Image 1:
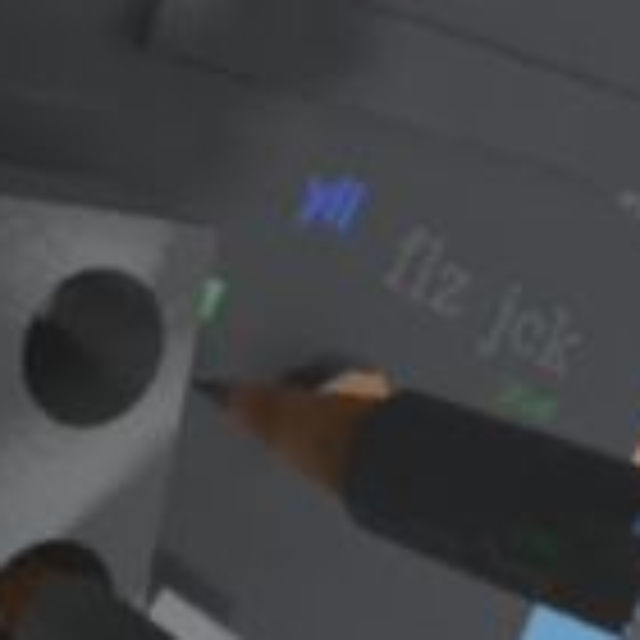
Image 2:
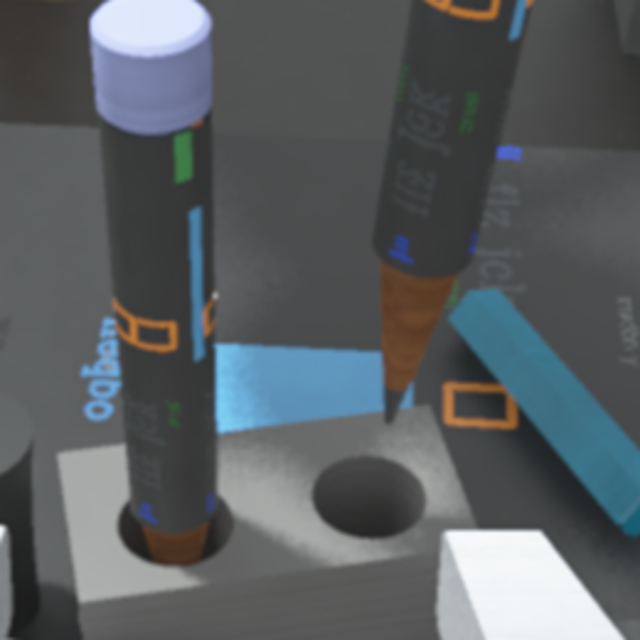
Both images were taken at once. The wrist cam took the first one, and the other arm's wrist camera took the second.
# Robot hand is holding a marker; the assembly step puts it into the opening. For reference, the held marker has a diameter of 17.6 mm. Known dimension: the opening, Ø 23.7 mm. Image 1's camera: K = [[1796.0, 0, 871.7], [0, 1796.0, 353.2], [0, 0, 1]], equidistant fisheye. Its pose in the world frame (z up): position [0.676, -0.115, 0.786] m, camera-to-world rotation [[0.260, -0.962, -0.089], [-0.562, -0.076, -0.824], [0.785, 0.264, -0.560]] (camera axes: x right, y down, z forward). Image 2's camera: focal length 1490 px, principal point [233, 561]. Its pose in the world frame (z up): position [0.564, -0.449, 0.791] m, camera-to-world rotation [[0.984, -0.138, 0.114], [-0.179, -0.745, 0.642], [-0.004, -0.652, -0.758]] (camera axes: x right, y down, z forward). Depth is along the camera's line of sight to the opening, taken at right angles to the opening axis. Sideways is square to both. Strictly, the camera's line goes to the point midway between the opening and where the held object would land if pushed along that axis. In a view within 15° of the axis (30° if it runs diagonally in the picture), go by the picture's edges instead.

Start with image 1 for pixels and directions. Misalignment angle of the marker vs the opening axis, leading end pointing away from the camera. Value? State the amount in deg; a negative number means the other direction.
0
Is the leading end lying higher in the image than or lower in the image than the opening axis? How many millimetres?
2.5 mm higher
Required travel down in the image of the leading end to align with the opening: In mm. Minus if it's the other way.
+2.5
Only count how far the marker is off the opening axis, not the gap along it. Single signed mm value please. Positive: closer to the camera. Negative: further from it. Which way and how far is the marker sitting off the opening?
-2.0
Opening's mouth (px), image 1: [94, 348]
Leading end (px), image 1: [197, 384]
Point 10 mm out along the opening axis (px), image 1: [128, 367]
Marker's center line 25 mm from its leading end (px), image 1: [310, 429]
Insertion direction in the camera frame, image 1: [-0.79, -0.26, 0.56]
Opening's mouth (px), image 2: [368, 496]
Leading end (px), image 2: [388, 421]
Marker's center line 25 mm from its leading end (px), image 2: [408, 321]
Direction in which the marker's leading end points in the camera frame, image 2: [-0.06, 0.64, 0.76]
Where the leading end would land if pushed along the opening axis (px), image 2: [379, 505]
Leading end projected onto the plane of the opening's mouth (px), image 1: [112, 338]
